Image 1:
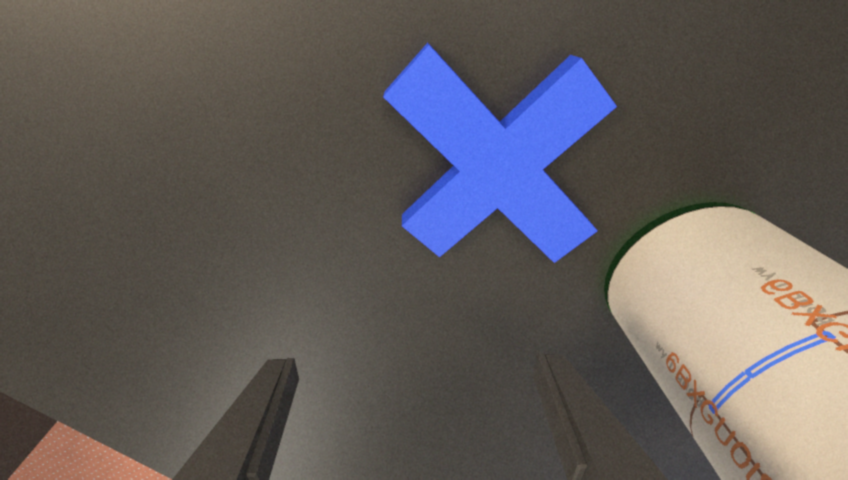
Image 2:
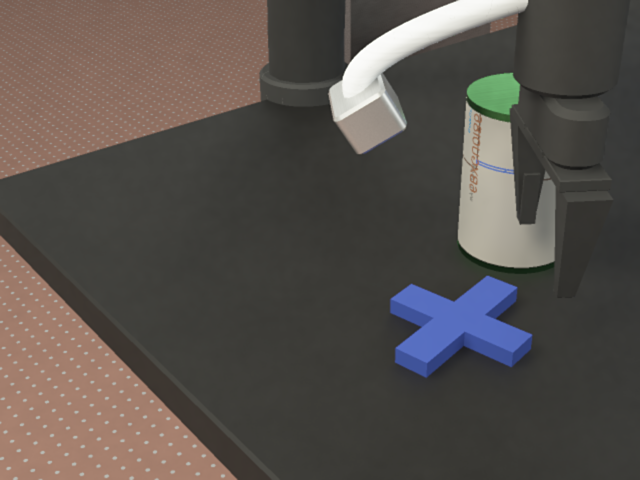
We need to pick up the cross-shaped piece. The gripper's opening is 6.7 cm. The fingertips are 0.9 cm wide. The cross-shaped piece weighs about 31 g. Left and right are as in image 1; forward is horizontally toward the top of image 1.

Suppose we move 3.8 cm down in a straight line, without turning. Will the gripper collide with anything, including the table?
No
